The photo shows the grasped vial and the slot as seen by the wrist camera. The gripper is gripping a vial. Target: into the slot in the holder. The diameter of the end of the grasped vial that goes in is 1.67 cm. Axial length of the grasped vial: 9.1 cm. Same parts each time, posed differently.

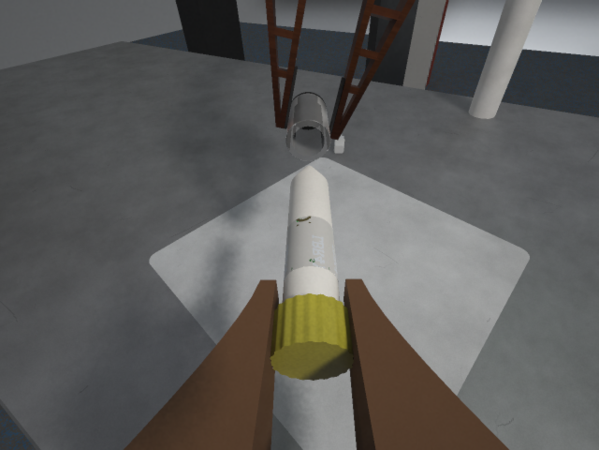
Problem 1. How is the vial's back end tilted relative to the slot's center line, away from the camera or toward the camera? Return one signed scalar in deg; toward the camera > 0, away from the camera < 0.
0
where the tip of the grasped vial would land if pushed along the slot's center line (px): (308, 146)
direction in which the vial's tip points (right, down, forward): [0.00, -0.64, 0.77]

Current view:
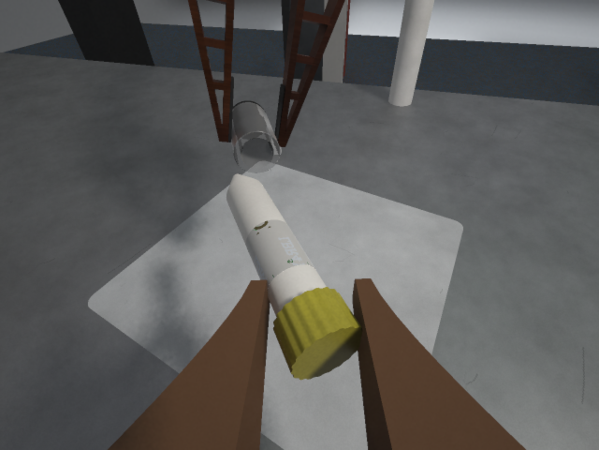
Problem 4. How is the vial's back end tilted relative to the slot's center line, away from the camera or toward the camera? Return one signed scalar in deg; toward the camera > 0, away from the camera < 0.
0
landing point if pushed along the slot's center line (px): (233, 157)
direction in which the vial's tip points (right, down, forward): [-0.42, -0.57, 0.71]

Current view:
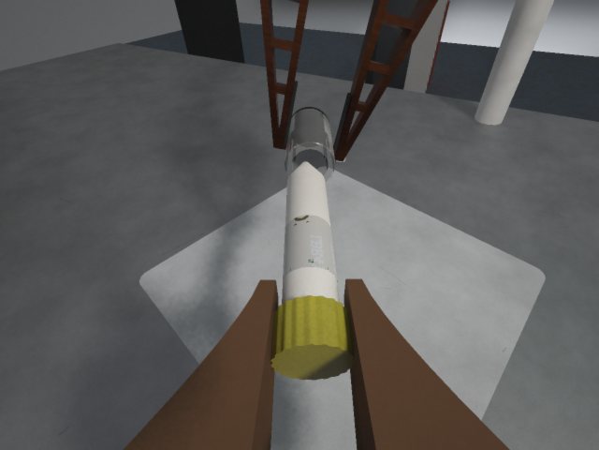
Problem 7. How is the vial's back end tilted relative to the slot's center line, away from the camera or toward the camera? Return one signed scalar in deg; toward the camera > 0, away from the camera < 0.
-2
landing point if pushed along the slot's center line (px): (305, 165)
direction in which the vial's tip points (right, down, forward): [-0.02, -0.66, 0.75]

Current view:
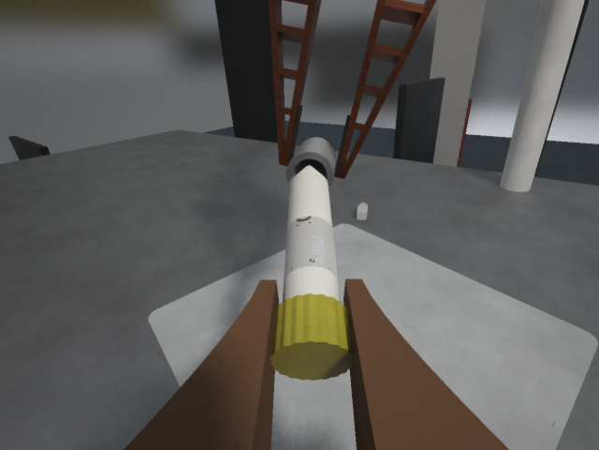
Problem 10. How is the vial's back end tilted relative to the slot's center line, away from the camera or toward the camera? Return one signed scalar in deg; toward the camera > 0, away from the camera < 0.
-13
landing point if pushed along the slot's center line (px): (310, 166)
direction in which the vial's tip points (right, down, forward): [0.00, -0.64, 0.77]

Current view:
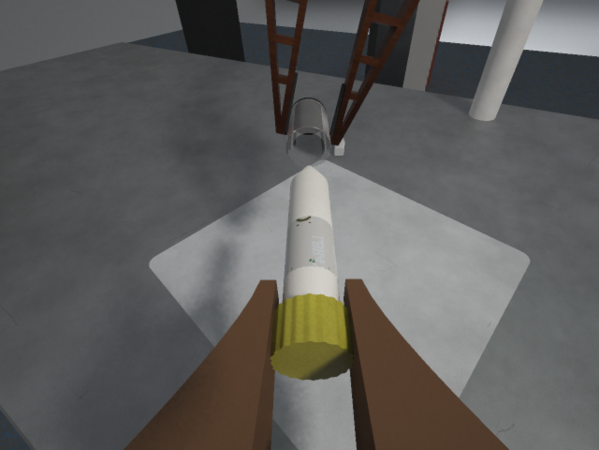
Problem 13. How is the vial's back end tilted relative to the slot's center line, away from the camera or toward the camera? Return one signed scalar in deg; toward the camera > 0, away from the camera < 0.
0
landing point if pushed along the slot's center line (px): (308, 148)
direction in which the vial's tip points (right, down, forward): [0.00, -0.64, 0.77]

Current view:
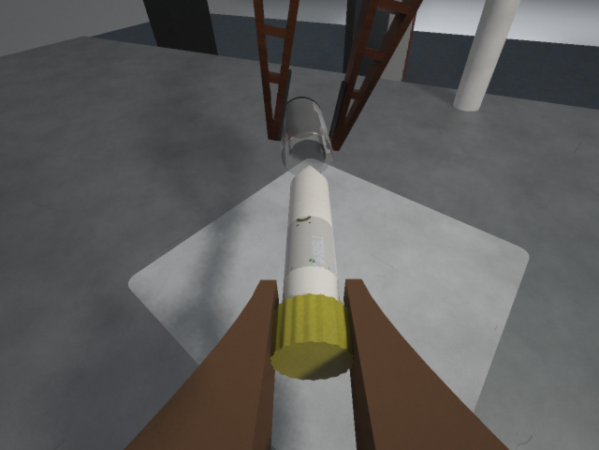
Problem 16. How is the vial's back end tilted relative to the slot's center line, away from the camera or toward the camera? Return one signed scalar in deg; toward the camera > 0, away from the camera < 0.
+2
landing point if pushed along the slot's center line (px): (308, 168)
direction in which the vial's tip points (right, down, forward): [0.00, -0.64, 0.77]

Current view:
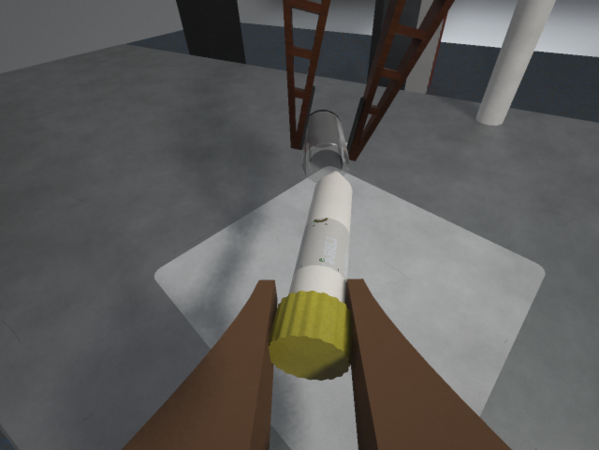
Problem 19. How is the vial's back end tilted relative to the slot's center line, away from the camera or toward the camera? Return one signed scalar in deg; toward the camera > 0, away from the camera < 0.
+4
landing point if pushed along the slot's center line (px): (334, 163)
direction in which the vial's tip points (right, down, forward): [0.15, -0.60, 0.78]

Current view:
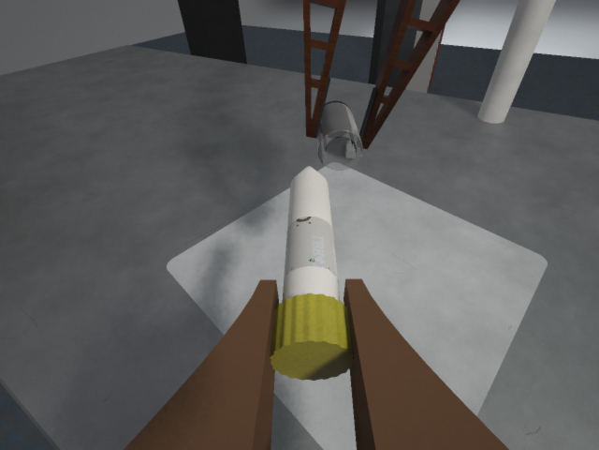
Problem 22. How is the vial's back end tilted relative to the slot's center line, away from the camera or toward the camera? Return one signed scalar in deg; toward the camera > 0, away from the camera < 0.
0
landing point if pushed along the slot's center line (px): (308, 149)
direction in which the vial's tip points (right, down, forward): [0.00, -0.63, 0.77]
